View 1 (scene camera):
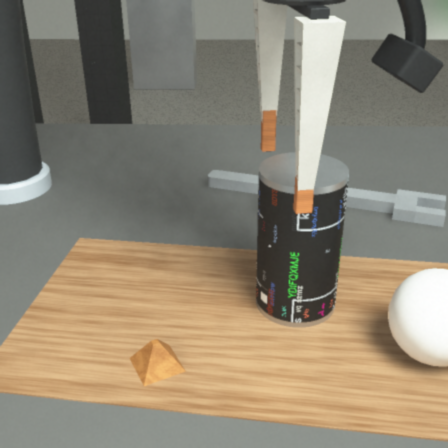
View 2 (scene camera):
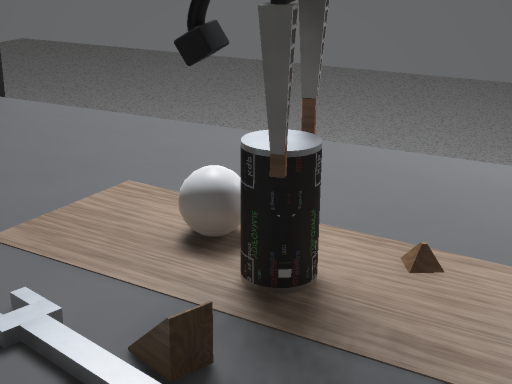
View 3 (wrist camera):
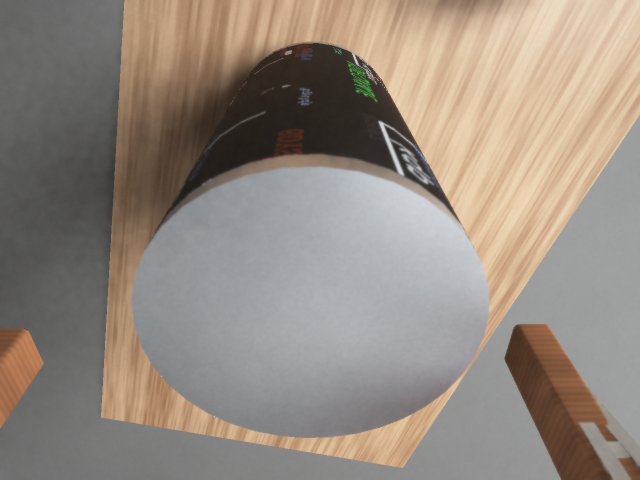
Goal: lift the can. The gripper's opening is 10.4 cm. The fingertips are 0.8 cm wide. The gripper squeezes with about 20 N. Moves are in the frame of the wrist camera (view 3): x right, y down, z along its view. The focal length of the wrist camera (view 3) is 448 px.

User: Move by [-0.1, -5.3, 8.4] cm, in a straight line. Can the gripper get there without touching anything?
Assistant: Yes
